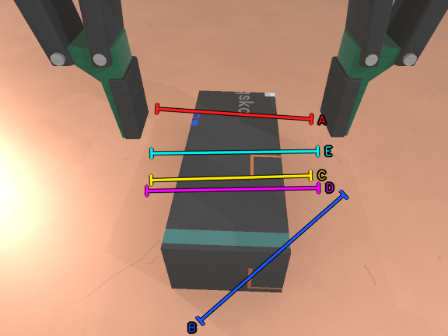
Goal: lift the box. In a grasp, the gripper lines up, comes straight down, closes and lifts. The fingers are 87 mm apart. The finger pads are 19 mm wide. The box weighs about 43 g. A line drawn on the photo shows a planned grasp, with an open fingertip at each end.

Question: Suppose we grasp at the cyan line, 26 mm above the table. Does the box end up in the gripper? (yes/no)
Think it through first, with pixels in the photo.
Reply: Open fingertips: (151, 153) and (317, 151)
Way in: clear.
The fingers overlap it by 6 mm from their tips.
Width at the pads: 48 mm
Once gripped, the pads press on it head-on.
Weight: about 43 g
Center of mass: (232, 172), 5 mm horizontally from the middle of where it's gripped
The pads can hold that.
Answer: yes
